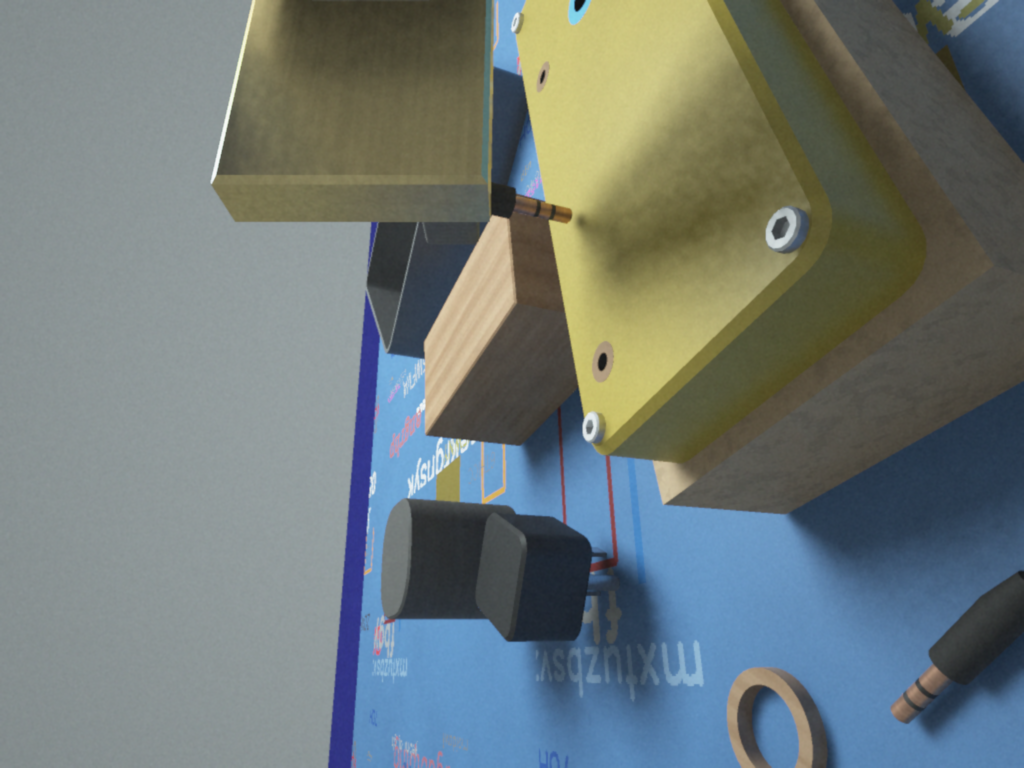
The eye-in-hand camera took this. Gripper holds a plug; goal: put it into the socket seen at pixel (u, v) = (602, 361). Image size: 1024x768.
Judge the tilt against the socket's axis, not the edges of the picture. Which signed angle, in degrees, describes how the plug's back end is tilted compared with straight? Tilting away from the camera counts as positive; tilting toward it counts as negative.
+4°

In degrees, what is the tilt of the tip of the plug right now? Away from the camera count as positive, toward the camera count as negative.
-4°

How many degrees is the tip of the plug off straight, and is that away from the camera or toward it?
4°, toward the camera

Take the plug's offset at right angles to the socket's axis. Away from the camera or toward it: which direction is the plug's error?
Away from the camera.

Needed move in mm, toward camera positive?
27.0 mm

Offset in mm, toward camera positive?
-27.0 mm

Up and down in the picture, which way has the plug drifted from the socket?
Up

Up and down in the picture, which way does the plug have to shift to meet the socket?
Down

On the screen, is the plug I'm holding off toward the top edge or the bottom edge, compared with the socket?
top
